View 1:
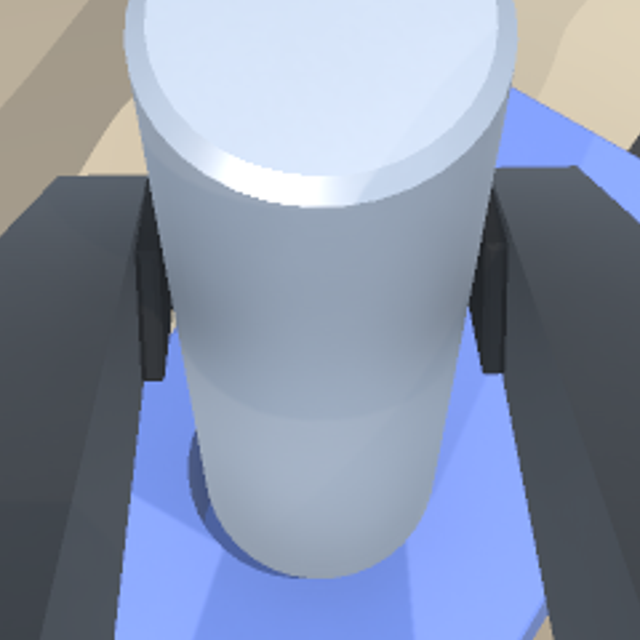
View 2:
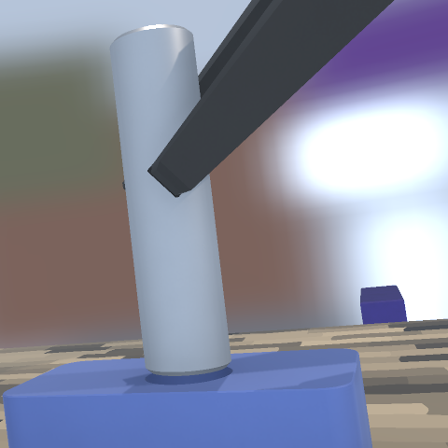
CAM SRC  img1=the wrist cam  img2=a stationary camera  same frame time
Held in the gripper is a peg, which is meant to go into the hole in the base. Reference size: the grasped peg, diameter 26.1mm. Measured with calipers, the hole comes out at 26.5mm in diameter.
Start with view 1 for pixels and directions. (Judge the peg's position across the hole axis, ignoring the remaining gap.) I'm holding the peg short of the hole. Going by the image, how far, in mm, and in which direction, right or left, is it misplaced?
2 mm, right
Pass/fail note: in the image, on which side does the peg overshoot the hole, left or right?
Right
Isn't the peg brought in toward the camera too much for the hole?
Yes
